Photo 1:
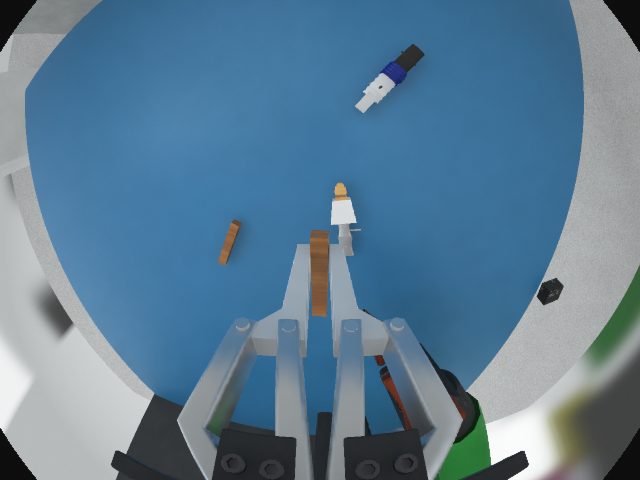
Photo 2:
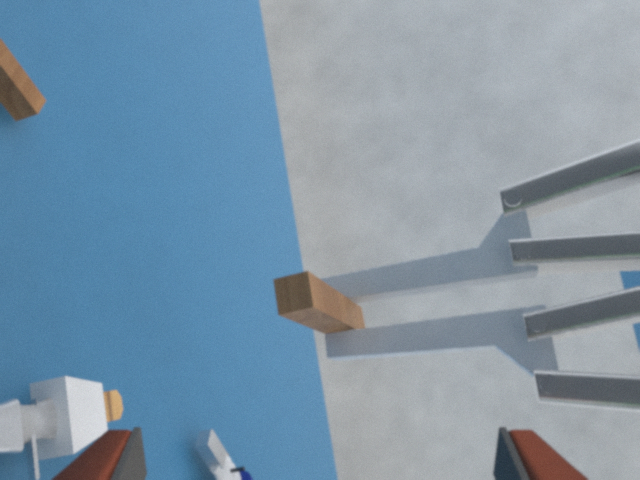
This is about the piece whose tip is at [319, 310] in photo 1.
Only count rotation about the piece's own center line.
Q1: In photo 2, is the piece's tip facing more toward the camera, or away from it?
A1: Toward

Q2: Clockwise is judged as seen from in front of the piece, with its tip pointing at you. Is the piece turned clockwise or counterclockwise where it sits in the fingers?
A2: Counterclockwise

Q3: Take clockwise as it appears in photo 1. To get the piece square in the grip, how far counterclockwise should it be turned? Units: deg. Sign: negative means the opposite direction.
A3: 4

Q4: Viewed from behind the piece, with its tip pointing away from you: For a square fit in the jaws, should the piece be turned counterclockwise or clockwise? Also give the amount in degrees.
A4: Counterclockwise, 4°

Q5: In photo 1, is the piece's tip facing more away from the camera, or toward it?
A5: Away
